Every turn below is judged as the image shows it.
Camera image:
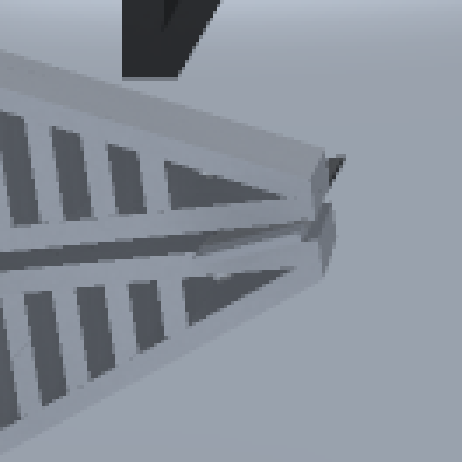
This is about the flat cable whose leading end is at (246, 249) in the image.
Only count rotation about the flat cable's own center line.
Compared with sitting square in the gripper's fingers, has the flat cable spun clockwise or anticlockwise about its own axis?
Anticlockwise
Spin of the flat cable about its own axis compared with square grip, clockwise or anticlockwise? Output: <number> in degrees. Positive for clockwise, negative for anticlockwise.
-8
